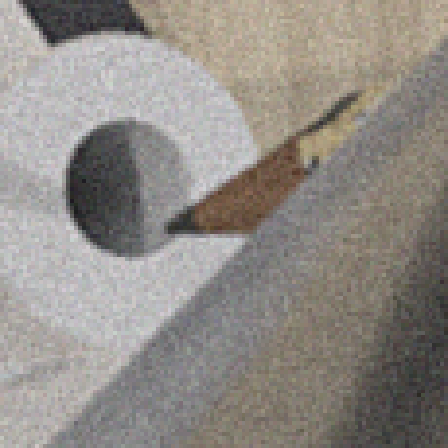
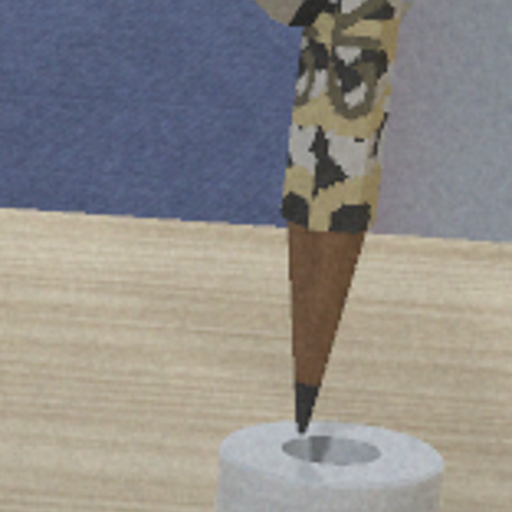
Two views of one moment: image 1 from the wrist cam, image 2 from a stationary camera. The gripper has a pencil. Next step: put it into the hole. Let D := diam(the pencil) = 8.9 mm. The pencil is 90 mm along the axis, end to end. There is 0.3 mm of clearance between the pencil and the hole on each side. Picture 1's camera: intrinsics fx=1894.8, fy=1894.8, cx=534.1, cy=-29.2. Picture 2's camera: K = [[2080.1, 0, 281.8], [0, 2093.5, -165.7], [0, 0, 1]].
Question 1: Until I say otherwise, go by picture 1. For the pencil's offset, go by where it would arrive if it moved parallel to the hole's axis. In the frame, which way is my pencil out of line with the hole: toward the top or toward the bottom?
bottom
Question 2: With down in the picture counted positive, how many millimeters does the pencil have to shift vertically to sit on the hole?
-3.2 mm
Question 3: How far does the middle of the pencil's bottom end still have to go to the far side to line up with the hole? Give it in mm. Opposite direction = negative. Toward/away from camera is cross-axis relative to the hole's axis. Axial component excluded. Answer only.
-1.1
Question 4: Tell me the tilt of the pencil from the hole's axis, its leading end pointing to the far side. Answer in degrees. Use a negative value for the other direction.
-5.4
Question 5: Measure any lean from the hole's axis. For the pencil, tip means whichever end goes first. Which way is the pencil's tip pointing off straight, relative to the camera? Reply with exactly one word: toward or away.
toward
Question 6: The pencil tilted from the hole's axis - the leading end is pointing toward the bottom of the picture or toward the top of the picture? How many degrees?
Down, 2.6 degrees
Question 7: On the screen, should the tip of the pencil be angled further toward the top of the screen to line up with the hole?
Yes
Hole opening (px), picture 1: (129, 188)
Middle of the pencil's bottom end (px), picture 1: (168, 228)
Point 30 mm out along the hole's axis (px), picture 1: (383, 121)
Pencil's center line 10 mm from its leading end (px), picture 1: (256, 201)
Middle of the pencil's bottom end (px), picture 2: (301, 432)
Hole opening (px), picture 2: (331, 450)
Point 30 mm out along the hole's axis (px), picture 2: (350, 130)
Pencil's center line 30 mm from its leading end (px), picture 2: (340, 116)
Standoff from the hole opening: 2.0 mm
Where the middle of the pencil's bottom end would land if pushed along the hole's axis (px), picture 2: (300, 453)
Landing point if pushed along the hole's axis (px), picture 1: (154, 231)
